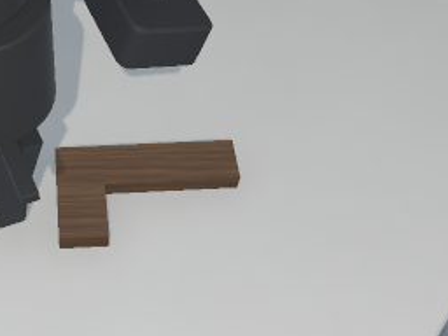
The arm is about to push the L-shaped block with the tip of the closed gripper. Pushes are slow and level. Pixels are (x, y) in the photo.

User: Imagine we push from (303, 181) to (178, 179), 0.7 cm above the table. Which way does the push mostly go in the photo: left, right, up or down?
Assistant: left

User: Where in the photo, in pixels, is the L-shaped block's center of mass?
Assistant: (130, 179)

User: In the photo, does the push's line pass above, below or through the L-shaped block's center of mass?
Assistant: Through it

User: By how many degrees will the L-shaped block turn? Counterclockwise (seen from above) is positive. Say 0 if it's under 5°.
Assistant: 0
